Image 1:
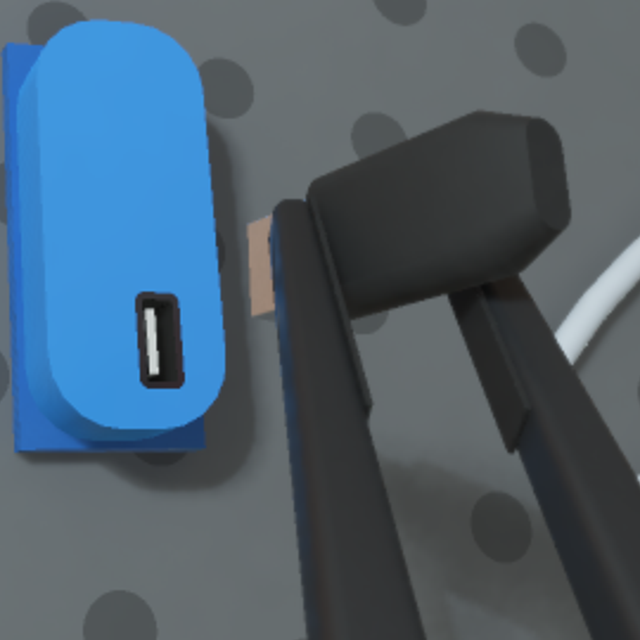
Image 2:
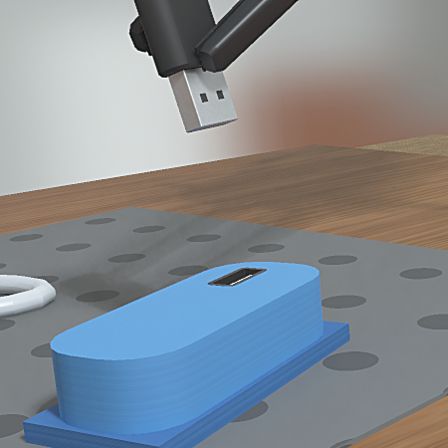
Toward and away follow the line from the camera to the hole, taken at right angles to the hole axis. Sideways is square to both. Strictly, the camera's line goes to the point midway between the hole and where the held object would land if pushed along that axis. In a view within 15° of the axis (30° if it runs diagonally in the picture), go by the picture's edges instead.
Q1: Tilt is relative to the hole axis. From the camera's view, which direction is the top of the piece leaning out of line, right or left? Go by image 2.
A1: Left

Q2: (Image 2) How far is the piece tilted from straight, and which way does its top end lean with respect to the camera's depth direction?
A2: 9.6 degrees, top end away from the camera

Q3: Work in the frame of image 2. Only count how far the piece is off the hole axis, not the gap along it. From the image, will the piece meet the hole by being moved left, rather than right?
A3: No
